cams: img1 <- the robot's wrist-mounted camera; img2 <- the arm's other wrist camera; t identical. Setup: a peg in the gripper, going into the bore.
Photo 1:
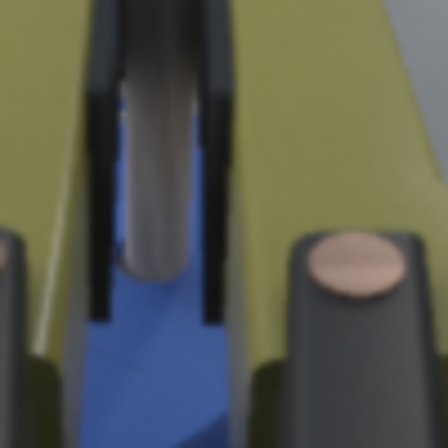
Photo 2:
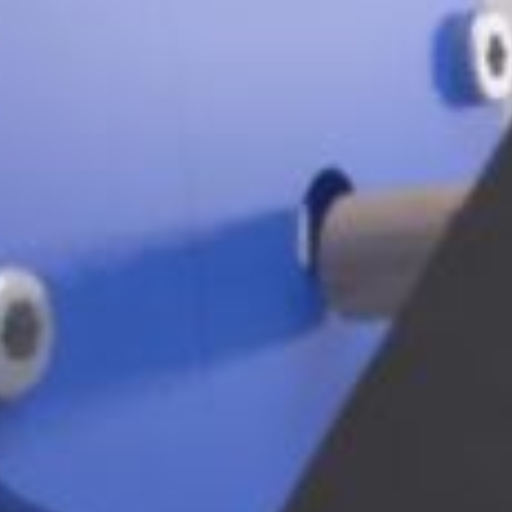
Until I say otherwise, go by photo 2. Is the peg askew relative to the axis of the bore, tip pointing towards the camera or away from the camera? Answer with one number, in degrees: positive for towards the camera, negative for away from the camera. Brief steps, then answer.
If it were straight, the peg would be seen about 62° from end-on
It's seen about 57° from end-on
Its tail end leans 62 - 57 = 5° towards the camera, so its tip points away from the camera
Answer: -5
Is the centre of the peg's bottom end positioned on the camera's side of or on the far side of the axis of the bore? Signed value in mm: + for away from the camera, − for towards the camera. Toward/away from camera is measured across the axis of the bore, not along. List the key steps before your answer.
Photo 2: tip at [354, 258], bore at [331, 233]
Photo 1: tip at [157, 256], bore at [146, 257]
Let g be the gap along the axis, d the offset away from photo 2's camera, and s the offset downward in photo 2
s ≈ 1.3 mm
In photo 2 it looks 1.0 mm out along the axis: 0.88 g + 0.48 d = 1.0
In photo 1 it looks 0.2 mm out along the axis: 0.59 g + 0.74 d - 0.33 s = 0.2
Solving: g = 1.2 mm, d = -0.1 mm
Answer: -0.1
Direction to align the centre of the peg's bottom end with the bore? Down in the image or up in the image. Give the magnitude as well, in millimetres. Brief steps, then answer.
Tip at [354, 258], bore at [331, 233]
Gap along the axis ≈ 1.2 mm
Pushed straight in, it lands at [331, 260]
Its miss has a component of 27.0 px down in the image
Scale that way ≈ 21.34 px/mm
Offset = 27.0 / 21.34 = 1.3 mm
Answer: 1.3 mm up
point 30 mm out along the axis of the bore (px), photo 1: [167, 50]
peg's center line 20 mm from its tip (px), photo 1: [159, 134]
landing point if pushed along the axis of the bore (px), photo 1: [156, 263]
